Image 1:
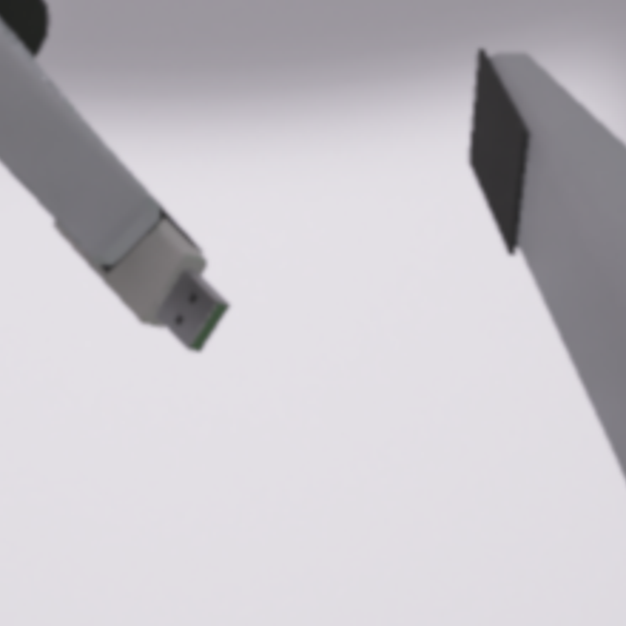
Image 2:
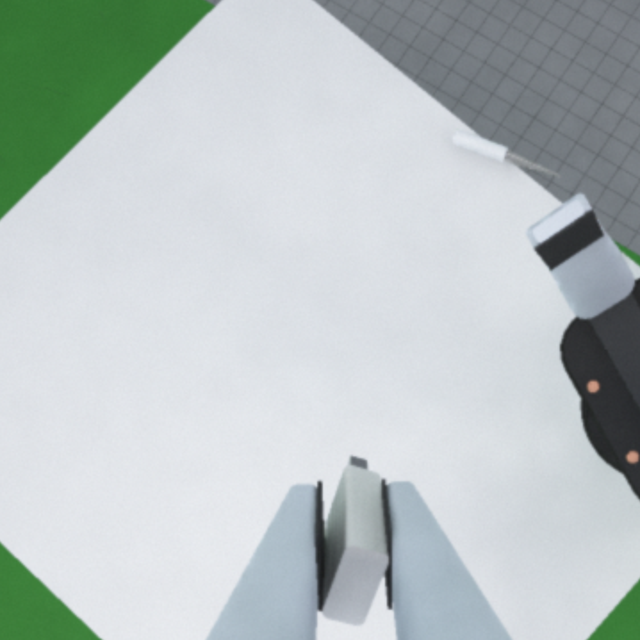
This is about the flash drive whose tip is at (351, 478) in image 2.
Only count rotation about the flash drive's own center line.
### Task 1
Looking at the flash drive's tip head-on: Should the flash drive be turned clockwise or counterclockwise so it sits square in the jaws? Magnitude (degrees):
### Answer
Clockwise, 19.4 degrees

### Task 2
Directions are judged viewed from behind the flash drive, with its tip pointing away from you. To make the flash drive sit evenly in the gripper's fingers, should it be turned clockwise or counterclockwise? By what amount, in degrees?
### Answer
Counterclockwise, 19.4 degrees

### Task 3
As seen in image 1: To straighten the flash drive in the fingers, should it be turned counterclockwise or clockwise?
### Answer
Clockwise

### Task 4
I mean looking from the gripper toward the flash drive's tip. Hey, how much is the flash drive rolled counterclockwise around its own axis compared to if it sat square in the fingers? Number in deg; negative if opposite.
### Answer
-19.4
